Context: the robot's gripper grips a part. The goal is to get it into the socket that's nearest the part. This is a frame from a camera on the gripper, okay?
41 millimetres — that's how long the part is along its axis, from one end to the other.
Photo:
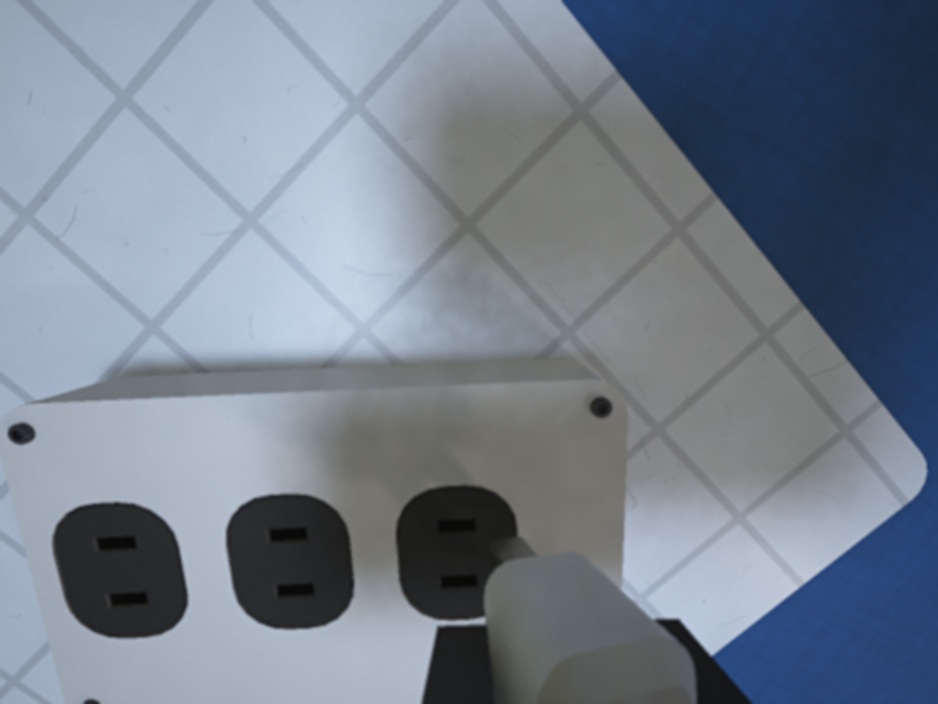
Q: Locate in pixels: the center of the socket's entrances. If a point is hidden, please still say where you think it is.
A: [457, 555]

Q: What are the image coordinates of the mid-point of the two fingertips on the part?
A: [556, 641]

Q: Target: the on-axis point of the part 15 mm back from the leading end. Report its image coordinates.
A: [536, 624]

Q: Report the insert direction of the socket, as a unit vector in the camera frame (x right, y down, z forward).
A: [-0.03, -0.18, 0.98]

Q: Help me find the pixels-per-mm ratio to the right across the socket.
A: 4.9

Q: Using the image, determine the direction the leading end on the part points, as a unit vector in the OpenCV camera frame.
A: [-0.22, 0.03, 0.98]

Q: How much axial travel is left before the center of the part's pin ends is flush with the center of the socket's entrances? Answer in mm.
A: 6.1 mm

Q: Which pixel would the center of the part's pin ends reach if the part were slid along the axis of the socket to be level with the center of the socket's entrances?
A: [503, 553]

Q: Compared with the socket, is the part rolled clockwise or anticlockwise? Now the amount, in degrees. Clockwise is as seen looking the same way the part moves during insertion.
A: 2° clockwise

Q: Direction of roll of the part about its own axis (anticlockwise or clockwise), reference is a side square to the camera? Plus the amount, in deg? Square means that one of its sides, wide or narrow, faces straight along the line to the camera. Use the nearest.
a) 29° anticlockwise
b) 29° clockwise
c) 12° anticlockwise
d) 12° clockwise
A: b

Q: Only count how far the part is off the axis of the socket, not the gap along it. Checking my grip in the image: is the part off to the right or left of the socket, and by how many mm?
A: Right, 9.3 mm

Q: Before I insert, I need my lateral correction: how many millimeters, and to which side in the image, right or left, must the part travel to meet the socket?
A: 9.3 mm, left

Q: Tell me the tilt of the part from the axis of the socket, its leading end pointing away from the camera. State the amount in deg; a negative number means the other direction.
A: +11
